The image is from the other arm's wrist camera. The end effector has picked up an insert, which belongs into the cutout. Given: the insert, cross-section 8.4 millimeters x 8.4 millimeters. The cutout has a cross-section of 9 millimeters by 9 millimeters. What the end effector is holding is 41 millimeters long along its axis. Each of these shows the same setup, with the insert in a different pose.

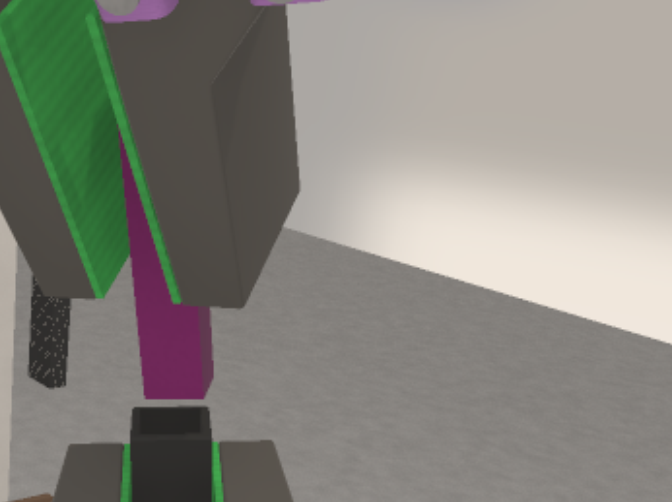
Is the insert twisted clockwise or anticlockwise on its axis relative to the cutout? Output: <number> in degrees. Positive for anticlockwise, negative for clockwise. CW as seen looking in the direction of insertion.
-12
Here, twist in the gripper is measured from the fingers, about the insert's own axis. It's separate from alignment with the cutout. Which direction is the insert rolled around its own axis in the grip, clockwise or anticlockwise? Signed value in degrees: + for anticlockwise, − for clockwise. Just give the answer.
13
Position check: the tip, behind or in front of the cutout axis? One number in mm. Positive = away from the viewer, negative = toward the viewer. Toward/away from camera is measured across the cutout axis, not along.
1.2
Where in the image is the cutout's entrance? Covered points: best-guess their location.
[170, 421]
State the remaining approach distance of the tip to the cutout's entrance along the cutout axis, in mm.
4.6 mm

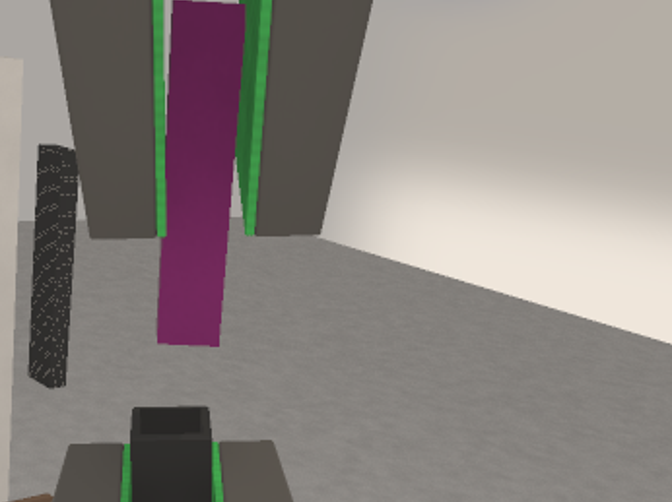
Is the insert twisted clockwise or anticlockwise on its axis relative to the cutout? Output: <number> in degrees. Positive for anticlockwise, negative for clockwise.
1
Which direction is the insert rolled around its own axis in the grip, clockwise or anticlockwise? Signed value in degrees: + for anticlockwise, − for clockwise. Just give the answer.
0
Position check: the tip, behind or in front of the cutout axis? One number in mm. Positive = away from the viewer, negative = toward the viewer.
2.5
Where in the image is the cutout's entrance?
[170, 421]
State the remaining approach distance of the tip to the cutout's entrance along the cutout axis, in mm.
11.8 mm
